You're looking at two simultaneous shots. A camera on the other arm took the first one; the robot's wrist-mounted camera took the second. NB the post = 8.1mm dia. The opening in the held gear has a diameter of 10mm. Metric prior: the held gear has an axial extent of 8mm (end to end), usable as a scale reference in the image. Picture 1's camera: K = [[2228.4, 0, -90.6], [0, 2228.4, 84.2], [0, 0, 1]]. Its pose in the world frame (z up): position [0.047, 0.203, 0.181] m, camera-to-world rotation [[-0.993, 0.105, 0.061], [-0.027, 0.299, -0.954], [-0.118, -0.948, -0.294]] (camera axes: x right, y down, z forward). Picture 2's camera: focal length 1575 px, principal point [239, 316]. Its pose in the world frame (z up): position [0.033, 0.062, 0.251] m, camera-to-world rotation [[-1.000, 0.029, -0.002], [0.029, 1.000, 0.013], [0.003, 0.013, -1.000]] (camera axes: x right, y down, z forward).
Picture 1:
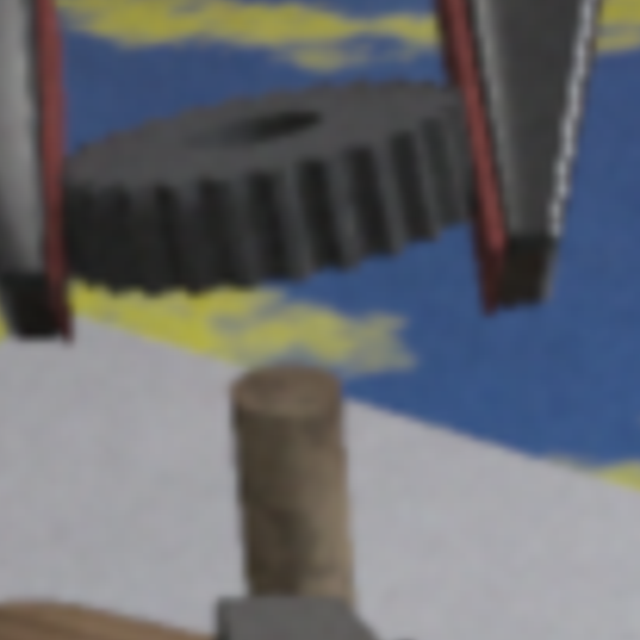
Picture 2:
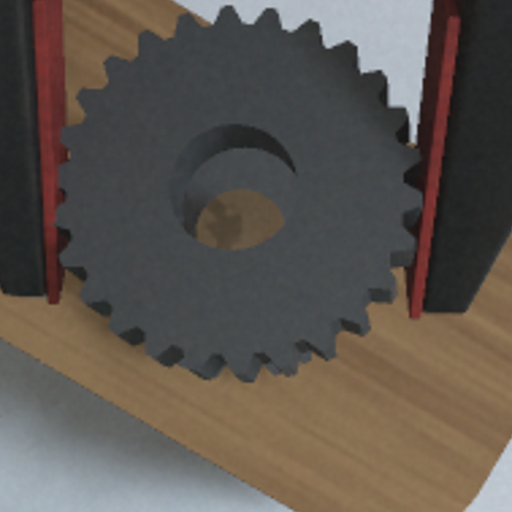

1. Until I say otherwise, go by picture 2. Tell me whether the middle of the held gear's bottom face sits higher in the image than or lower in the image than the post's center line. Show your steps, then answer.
Lower end at [243, 206], post at [241, 234]
Gap along the axis ≈ 11.2 mm
Pushed straight on, it lands at [242, 213]
Its miss has a component of 20.5 px toward the top of the picture
Scale that way ≈ 11.16 px/mm
Offset = 20.5 / 11.16 = 1.8 mm
Answer: higher
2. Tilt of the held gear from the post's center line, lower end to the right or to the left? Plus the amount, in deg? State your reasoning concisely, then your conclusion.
Lower end at [243, 206]
10 mm back along its center line: [229, 179]
If it were straight, that would be at [243, 199]
The difference has a component of 14.6 px to the left
At about 13.19 px/mm, that's 14.6 / 13.19 = 1.1 mm
Its upper end leans asin(1.1 / 10) = 6° that way, so its lower end points to the right
Answer: 6° right
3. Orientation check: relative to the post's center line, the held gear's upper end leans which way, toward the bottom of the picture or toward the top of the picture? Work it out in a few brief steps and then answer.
Lower end at [243, 206]
10 mm back along its center line: [229, 179]
If it were straight, that would be at [243, 199]
The difference has a component of 19.4 px toward the top of the picture
At about 13.14 px/mm, that's 19.4 / 13.14 = 1.5 mm
Its upper end leans asin(1.5 / 10) = 9° that way, so its lower end points toward the bottom of the picture
Answer: up
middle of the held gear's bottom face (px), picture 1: [273, 233]
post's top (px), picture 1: [284, 388]
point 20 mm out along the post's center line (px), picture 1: [265, 124]
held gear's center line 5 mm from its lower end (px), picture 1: [259, 165]
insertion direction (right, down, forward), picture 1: [0.12, 0.95, 0.29]
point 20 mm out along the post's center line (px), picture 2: [242, 224]
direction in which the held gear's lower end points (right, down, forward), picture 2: [0.11, 0.14, 0.98]
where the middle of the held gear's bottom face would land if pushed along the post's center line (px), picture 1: [284, 377]
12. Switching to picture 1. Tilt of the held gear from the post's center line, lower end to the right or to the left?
right
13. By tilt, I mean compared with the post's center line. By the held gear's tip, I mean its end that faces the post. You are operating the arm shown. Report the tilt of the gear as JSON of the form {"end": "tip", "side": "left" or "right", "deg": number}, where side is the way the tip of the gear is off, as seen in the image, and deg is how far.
{"end": "tip", "side": "right", "deg": 7}
